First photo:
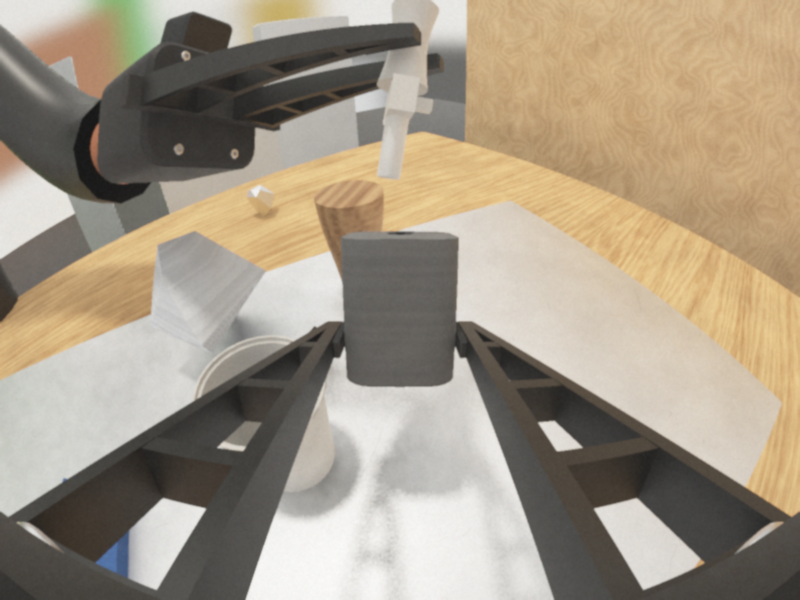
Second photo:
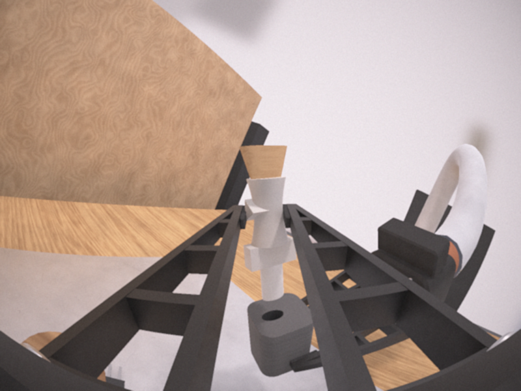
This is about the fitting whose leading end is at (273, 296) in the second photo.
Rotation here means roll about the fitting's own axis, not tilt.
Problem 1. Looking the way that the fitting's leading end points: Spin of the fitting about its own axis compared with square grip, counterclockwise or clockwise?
Counterclockwise

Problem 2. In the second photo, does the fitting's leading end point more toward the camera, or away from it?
Away

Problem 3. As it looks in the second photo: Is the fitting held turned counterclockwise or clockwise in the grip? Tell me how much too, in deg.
Counterclockwise, 29°

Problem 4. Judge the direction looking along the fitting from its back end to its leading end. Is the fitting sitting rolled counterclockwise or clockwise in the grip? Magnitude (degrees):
Counterclockwise, 29°

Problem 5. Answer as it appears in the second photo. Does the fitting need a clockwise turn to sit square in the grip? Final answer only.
Yes
